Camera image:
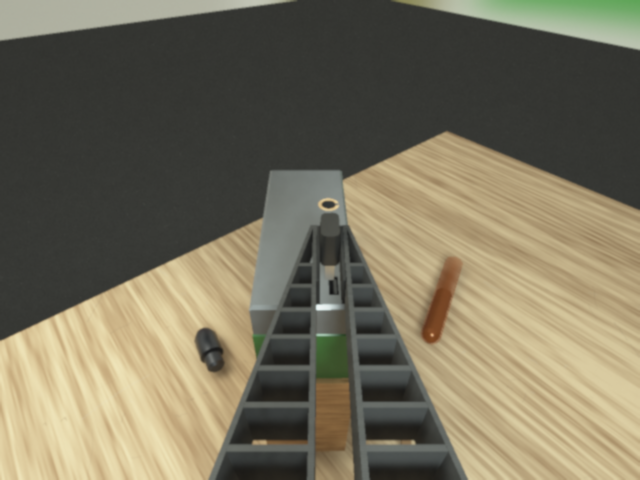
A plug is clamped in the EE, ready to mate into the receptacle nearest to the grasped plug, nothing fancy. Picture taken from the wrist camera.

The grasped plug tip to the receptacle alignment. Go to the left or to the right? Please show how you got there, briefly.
Bottom at (329, 269), receptacle at (333, 285)
Gap along the axis ≈ 10.0 mm
Pushed straight in, it lands at (328, 283)
Its miss has a component of 5.1 px to the left
Scale that way ≈ 2.03 px/mm
Offset = 5.1 / 2.03 = 2.5 mm
So: right
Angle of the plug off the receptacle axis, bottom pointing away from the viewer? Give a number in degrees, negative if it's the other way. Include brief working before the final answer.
Bottom at (329, 269)
30 mm back along its center line: (330, 226)
If it were straight, that would be at (331, 220)
The difference has a component of 5.7 px toward the viewer
At about 1.48 px/mm, that's 5.7 / 1.48 = 3.9 mm
Its top leans asin(3.9 / 30) = 7° that way, so its bottom points away from the viewer
So: 7
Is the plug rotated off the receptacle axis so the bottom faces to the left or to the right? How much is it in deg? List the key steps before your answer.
Bottom at (329, 269)
30 mm back along its center line: (330, 226)
If it were straight, that would be at (331, 220)
The difference has a component of 0.8 px to the left
At about 2.37 px/mm, that's 0.8 / 2.37 = 0.3 mm
Its top leans asin(0.3 / 30) = 1° that way, so its bottom points to the right
So: 1 degree right
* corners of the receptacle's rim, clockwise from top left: (328, 276), (337, 276), (339, 295), (329, 295)
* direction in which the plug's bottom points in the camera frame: [0.00, 0.66, 0.75]
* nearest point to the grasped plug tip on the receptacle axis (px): (334, 271)
